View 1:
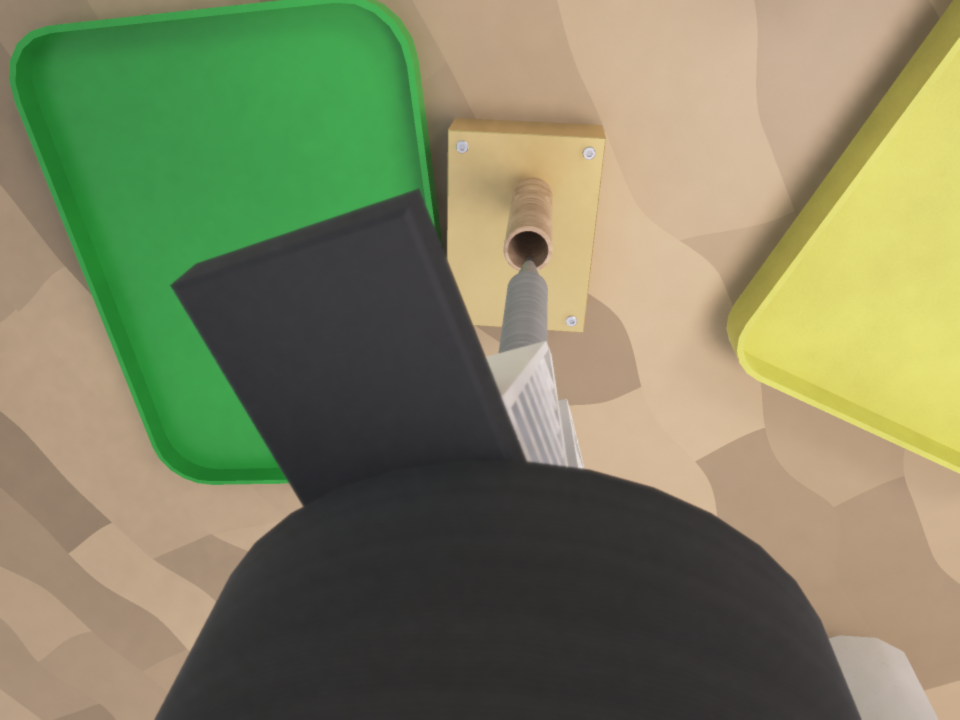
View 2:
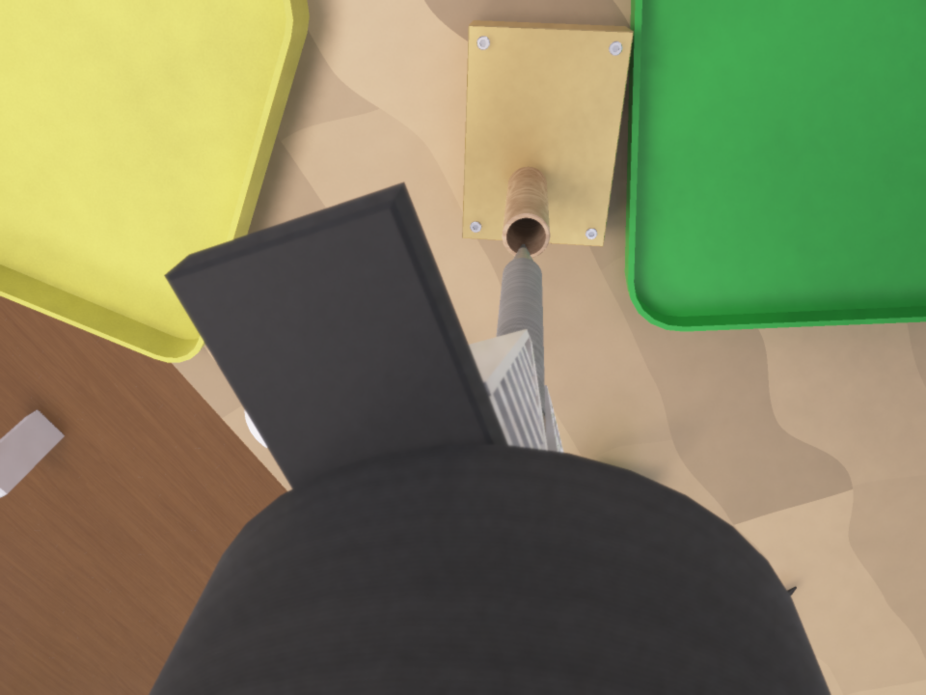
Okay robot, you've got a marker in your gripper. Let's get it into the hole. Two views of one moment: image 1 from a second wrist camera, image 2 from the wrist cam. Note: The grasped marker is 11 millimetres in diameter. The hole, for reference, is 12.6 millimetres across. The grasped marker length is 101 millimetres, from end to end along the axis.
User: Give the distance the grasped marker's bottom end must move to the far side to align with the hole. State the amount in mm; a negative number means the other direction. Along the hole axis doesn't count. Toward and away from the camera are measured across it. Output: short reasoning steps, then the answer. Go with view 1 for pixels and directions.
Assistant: View 1: leading end at x=529, y=258, hole at x=527, y=250
View 2: leading end at x=523, y=245, hole at x=526, y=236
Let g be the gap along the axis, d the offset away from view 1's camera, and s the offset to the right in view 1
s ≈ 0.7 mm
In view 1 it looks 2.3 mm out along the axis: 0.35 g + 0.94 d = 2.3
In view 2 it looks 2.7 mm out along the axis: 0.35 g - 0.94 d - 0.06 s = 2.7
Solving: g = 7.2 mm, d = -0.2 mm
Answer: 0.2

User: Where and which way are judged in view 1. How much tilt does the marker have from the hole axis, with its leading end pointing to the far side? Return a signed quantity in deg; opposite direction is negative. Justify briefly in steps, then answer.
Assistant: Leading end at x=529, y=258
50 mm back along its center line: x=524, y=335
If it were straight, that would be at x=523, y=335
The difference has a component of 0.2 px to the near side
At about 3.74 px/mm, that's 0.2 / 3.74 = 0.1 mm
Its rear end leans asin(0.1 / 50) = 0° that way
Answer: 0

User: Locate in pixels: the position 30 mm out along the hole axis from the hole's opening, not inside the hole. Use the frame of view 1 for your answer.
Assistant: x=524, y=289

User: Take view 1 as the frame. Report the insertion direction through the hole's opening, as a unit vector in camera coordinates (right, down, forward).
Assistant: [0.09, -0.49, 0.87]

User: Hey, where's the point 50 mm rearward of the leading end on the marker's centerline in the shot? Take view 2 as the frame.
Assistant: x=520, y=319

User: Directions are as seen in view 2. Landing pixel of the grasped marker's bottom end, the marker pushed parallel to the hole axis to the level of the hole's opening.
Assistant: x=523, y=237

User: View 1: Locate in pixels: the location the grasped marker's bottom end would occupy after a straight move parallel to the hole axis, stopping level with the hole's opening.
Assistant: x=530, y=249
